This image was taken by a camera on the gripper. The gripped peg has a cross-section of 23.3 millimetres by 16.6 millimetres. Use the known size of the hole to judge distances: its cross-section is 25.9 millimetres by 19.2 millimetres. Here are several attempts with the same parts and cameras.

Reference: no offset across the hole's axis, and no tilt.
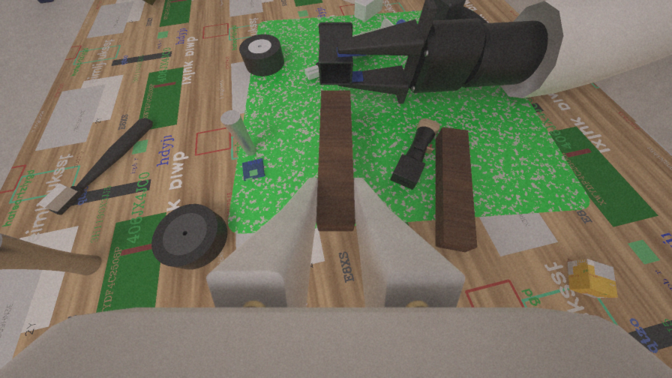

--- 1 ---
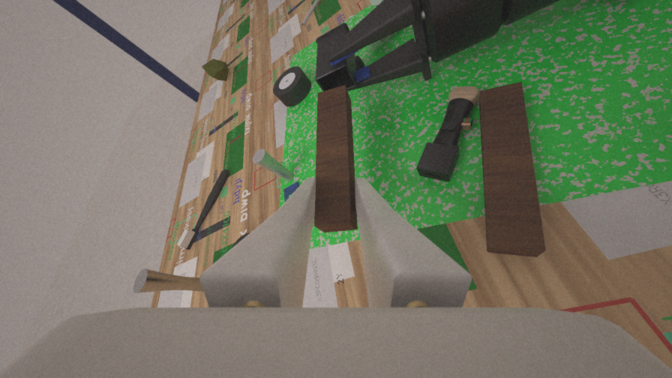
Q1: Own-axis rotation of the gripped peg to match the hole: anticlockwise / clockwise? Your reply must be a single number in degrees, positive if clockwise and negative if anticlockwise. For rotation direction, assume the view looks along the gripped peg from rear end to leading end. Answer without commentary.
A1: -9.0
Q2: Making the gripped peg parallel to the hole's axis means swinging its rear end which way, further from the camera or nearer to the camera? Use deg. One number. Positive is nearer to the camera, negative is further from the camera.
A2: 1.3
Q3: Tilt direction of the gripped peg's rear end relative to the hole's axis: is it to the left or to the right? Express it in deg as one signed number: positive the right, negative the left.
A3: 0.6
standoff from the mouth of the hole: 16.7 mm

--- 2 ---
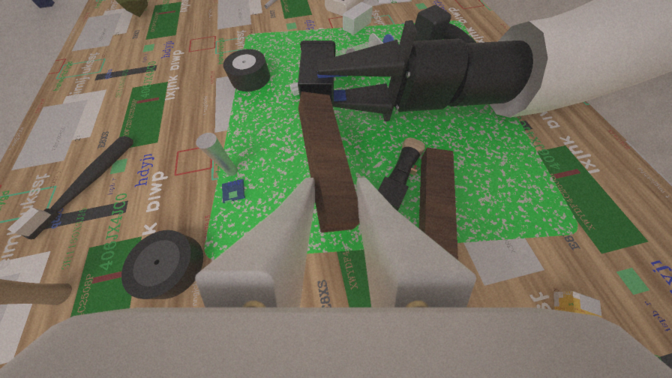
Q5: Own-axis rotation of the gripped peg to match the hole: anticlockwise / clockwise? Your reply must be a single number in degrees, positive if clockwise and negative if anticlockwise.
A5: -18.4
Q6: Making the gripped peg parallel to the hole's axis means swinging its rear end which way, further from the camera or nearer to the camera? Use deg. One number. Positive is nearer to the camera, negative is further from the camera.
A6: -2.3
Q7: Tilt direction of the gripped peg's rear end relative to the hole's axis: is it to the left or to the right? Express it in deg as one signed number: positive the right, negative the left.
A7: 11.5
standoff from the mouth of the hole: 9.2 mm

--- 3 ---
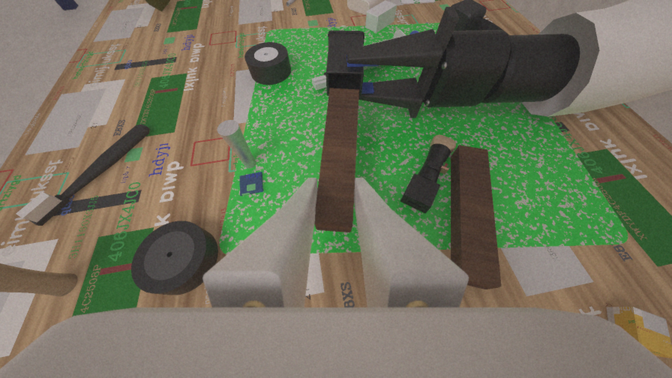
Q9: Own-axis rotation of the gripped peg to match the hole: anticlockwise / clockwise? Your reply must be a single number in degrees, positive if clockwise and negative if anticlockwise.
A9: 0.0
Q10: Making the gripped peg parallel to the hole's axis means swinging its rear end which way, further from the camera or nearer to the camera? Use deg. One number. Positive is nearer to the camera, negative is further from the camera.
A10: 3.3
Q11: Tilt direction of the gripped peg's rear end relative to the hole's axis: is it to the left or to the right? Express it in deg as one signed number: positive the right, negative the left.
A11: -2.0
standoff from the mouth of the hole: 6.8 mm

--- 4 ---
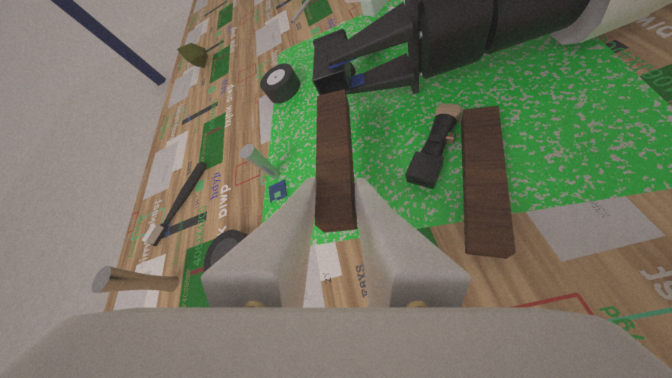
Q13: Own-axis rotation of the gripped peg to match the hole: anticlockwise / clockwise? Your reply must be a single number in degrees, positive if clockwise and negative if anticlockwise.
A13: -4.3
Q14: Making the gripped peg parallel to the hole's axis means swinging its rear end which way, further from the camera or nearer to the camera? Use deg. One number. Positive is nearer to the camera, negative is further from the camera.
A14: -1.1
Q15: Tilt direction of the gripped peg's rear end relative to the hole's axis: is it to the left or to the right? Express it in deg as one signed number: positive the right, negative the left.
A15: 1.0
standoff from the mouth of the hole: 18.0 mm

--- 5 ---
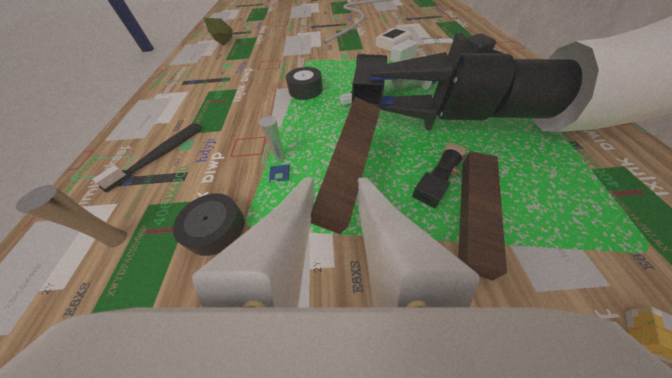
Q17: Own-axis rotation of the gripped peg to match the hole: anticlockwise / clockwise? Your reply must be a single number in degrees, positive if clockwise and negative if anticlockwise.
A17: -18.3
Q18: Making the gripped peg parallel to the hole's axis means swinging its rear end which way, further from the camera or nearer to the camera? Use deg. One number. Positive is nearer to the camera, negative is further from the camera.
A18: 3.7
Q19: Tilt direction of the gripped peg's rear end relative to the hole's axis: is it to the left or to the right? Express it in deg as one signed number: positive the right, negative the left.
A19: -6.8
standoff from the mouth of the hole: 30.7 mm

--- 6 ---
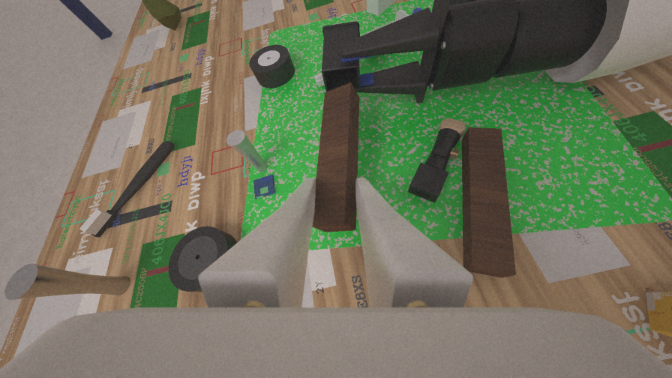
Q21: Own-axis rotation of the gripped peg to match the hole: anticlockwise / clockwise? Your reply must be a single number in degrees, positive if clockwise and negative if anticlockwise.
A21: 20.3
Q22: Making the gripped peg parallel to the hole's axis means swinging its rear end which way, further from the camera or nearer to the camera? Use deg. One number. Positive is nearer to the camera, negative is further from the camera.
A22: 1.8
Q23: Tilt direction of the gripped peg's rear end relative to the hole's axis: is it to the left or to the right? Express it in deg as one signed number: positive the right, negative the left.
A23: -2.5
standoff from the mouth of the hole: 9.8 mm

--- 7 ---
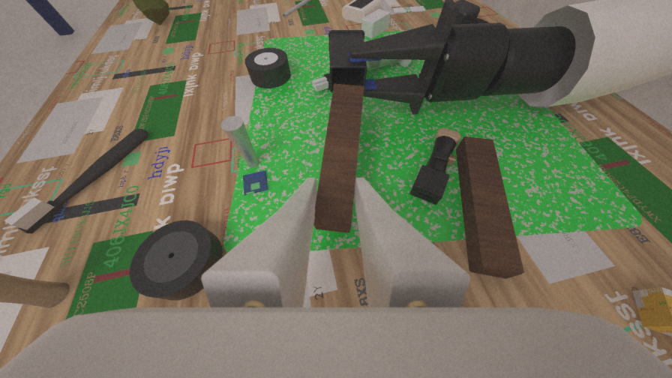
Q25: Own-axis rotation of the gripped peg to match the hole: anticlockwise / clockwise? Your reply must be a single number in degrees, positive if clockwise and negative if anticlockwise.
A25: 0.0
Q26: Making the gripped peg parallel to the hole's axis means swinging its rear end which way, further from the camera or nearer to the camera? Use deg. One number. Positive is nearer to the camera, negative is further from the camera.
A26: 9.5
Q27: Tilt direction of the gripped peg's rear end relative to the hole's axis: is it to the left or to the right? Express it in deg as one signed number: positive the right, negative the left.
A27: -7.5
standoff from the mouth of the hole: 11.5 mm
